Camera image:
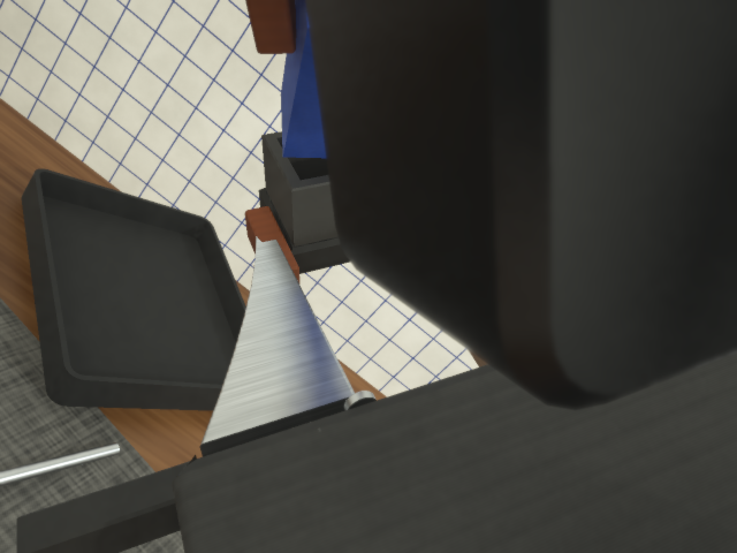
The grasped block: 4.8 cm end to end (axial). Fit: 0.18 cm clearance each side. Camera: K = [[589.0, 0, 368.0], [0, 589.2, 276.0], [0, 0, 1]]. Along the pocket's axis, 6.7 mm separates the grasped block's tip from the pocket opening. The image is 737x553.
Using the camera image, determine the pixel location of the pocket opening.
[325, 151]

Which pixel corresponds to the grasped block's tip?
[314, 126]

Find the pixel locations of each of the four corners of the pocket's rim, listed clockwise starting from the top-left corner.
[276, 138], [348, 126], [377, 165], [300, 180]

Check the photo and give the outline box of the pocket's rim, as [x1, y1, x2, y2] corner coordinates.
[276, 126, 377, 180]

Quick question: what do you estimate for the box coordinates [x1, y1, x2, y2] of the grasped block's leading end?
[280, 94, 349, 159]

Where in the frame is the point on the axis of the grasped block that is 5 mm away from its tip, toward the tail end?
[317, 116]

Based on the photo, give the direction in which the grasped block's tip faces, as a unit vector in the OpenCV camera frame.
[-0.21, 0.17, 0.96]

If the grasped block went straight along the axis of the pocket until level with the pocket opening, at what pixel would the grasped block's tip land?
[315, 153]

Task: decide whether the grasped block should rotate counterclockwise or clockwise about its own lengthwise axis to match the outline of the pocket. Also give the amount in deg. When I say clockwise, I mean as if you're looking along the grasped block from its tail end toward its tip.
Counterclockwise, 14 deg

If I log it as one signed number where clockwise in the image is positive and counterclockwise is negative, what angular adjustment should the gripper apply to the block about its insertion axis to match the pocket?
-14°

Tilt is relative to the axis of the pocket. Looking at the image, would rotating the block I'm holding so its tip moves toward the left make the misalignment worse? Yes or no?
Yes

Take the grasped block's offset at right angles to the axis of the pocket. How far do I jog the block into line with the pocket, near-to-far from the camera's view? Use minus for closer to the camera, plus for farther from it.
+0.9 mm

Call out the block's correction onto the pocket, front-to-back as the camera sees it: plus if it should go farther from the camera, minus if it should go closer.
+0.9 mm

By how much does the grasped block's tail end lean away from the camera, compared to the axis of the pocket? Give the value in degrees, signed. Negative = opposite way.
-36

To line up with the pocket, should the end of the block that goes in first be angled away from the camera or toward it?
toward

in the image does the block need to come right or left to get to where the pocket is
right

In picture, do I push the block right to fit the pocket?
Yes

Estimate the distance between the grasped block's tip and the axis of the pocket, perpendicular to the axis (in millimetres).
2.6 mm
